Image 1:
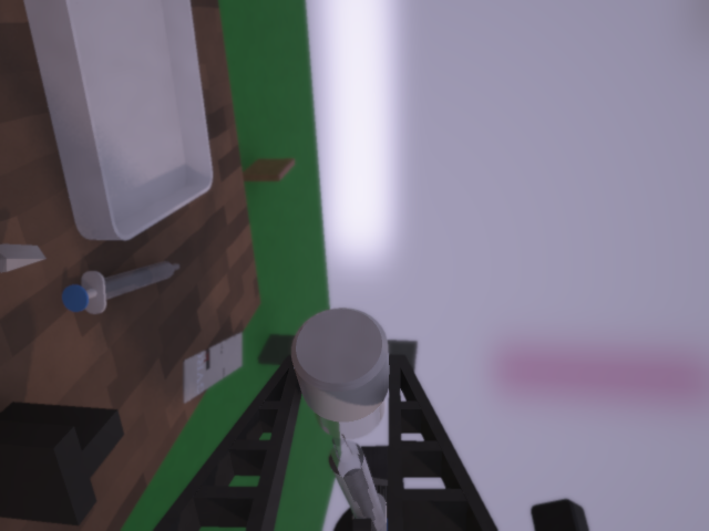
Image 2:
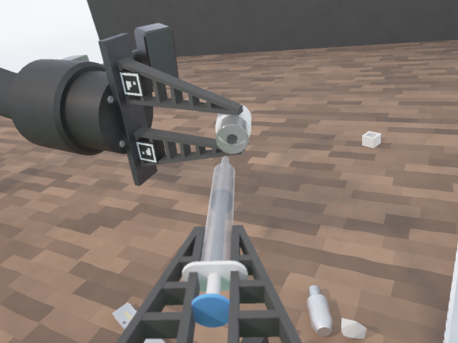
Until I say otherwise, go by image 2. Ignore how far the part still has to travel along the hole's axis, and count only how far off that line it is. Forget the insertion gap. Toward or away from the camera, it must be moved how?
Toward the camera

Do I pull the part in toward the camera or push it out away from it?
Pull it in toward the camera, 5 mm.

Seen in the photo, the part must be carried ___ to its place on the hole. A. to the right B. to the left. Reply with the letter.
A

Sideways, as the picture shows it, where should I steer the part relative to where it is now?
Further right

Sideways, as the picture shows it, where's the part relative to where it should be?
Too far left

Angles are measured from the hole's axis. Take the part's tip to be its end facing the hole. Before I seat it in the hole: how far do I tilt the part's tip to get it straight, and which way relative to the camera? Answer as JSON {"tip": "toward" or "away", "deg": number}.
{"tip": "toward", "deg": 4}

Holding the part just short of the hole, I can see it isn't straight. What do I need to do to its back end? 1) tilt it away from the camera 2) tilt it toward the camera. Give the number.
1
